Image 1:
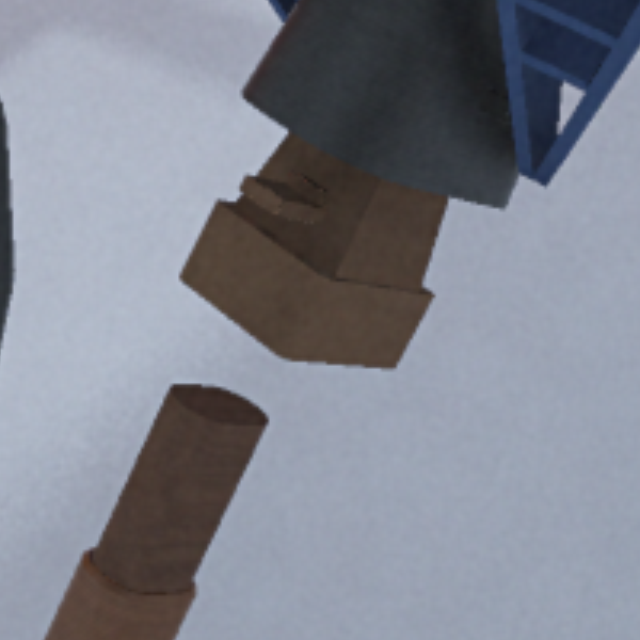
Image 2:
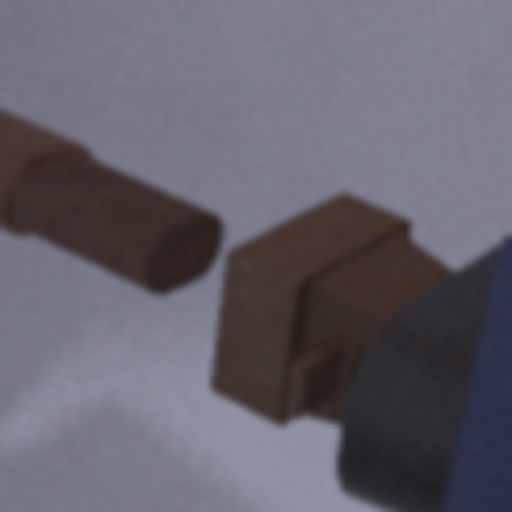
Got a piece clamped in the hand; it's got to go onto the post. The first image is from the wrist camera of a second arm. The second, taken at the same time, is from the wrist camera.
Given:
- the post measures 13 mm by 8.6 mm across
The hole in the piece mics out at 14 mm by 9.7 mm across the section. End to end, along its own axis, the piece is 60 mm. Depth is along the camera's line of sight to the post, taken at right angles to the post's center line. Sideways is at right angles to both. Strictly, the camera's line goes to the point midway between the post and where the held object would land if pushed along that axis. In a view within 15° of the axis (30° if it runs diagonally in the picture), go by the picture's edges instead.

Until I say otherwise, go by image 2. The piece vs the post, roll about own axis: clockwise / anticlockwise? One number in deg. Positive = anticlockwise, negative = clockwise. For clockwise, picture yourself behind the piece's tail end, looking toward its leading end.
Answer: 3

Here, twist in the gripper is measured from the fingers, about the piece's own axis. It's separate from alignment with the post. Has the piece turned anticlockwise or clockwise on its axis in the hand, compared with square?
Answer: clockwise

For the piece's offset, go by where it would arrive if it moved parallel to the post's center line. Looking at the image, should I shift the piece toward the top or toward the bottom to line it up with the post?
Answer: Shift it toward the bottom of the image.

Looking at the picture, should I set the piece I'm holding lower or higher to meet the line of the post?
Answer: lower

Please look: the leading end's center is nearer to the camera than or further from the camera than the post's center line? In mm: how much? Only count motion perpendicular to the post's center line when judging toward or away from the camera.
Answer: further, 3.7 mm

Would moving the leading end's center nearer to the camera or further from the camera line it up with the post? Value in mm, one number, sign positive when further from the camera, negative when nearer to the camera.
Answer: -3.7
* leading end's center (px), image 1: [288, 324]
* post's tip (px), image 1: [219, 404]
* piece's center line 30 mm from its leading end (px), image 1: [415, 78]
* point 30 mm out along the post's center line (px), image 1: [334, 158]
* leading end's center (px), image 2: [279, 287]
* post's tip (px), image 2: [186, 253]
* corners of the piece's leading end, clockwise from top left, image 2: [224, 249], [346, 187], [327, 319], [206, 395]
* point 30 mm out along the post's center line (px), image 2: [400, 354]
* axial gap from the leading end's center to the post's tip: 10.9 mm
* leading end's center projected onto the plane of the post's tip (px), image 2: [206, 253]
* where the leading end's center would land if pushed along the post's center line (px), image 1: [247, 410]

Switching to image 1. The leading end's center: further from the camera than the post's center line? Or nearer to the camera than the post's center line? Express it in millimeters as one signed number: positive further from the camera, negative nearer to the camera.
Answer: 2.2

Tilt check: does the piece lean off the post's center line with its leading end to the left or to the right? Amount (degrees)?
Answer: left, 2°

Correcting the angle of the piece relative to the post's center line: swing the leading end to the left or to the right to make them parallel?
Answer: right
